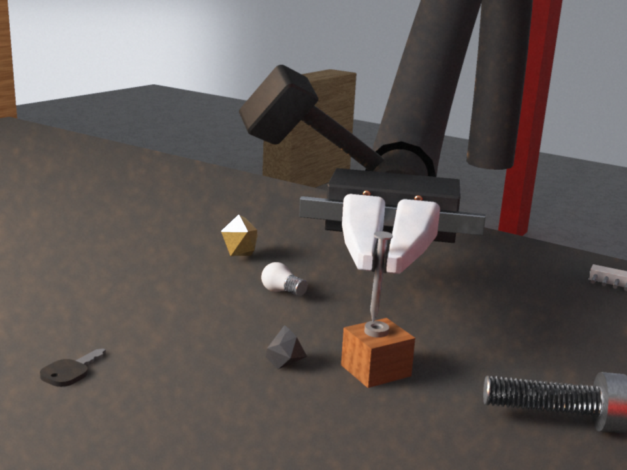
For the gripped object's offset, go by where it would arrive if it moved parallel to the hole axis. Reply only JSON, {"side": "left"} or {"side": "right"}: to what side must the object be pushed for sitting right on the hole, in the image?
{"side": "right"}
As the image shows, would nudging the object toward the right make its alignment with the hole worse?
No
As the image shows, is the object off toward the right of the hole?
No
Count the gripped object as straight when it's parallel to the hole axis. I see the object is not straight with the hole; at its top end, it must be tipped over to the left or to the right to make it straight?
It must be tipped to the left.
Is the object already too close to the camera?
No
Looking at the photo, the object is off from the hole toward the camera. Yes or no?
No
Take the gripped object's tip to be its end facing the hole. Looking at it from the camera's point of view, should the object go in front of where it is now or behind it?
front
